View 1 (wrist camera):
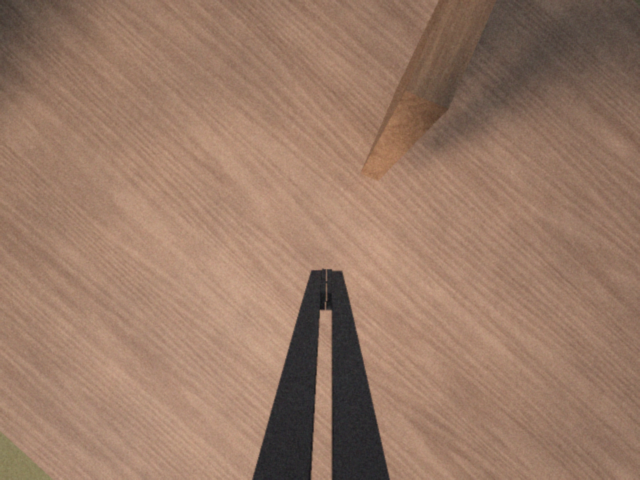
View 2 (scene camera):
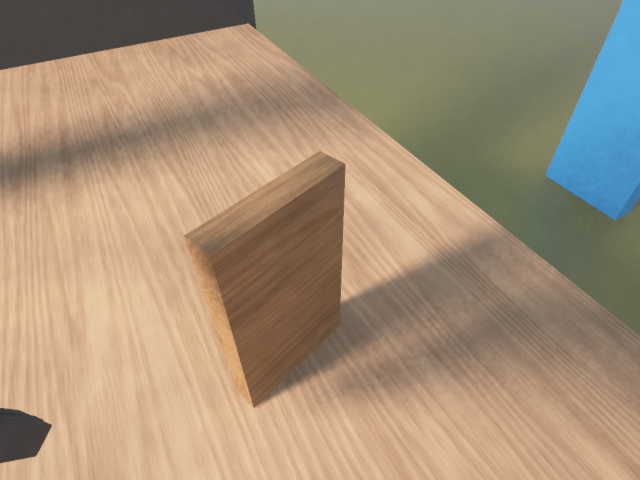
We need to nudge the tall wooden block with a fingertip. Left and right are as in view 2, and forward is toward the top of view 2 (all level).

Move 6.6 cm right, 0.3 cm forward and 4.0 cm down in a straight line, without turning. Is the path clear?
Yes
